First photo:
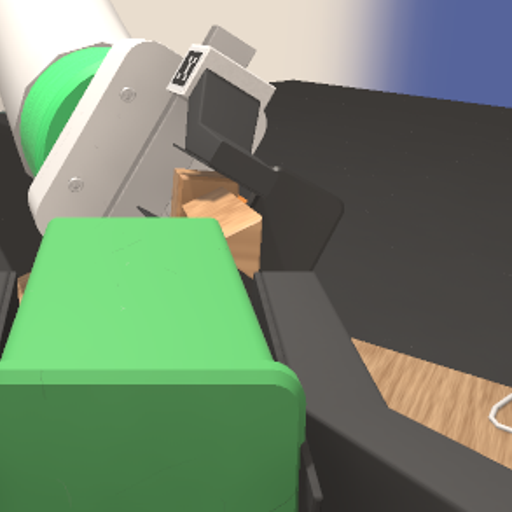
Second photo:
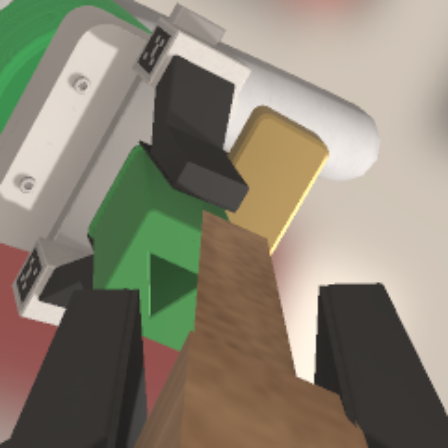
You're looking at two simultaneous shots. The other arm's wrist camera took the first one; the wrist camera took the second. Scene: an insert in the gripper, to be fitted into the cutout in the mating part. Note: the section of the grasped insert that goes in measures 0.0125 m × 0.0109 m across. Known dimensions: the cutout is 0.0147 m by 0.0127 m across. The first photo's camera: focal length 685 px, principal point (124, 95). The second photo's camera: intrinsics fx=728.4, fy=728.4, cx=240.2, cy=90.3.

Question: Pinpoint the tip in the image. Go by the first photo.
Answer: (241, 248)
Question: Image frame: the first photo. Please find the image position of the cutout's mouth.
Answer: (133, 291)
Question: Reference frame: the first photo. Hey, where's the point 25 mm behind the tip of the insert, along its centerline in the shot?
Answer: (224, 227)
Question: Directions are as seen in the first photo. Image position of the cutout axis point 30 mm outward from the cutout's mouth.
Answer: (132, 225)
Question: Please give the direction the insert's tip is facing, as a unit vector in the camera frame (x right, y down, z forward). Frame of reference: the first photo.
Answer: [-0.01, -0.03, -1.00]
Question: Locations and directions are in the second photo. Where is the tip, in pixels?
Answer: (226, 241)
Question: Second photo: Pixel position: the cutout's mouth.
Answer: (170, 283)
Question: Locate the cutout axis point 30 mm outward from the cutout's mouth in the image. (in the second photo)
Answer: (185, 362)
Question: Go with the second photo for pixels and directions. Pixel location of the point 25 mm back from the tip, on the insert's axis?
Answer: (228, 296)
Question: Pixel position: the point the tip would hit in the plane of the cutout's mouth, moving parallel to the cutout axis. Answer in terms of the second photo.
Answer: (207, 194)
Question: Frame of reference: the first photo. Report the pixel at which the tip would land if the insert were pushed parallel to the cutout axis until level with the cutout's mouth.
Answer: (267, 307)
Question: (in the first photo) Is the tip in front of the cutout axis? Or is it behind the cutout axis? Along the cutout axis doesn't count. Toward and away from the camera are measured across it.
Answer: Behind
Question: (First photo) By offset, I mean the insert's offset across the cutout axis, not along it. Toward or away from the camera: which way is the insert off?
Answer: Away from the camera
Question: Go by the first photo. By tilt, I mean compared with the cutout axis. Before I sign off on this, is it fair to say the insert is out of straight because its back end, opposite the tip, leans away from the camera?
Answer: Yes
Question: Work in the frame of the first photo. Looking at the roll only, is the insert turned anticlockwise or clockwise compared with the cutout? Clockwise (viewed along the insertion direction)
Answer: Anticlockwise
